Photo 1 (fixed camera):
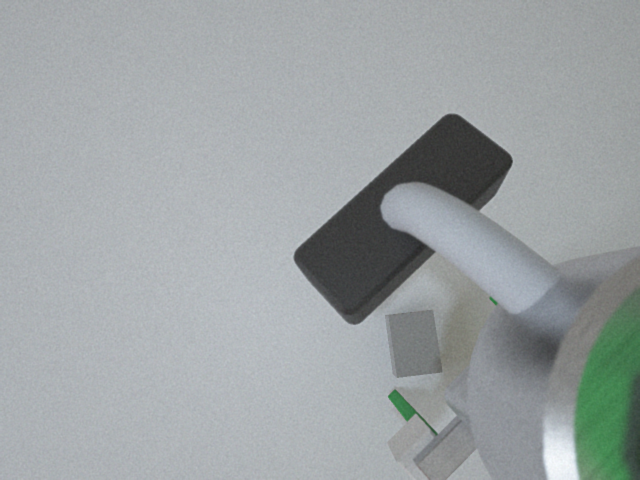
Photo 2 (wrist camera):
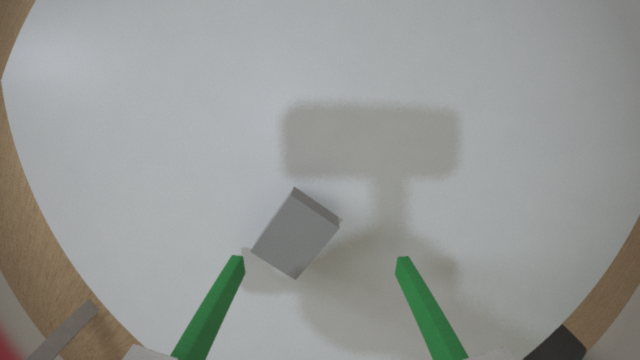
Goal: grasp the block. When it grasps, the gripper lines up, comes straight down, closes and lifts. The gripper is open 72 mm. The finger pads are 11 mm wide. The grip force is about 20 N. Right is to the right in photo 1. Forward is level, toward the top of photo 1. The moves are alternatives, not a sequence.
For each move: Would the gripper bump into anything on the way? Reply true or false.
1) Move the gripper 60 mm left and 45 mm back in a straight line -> true
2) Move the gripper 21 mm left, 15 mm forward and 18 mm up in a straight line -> false
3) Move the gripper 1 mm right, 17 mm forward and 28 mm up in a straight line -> false
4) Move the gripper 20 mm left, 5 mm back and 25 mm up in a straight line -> false
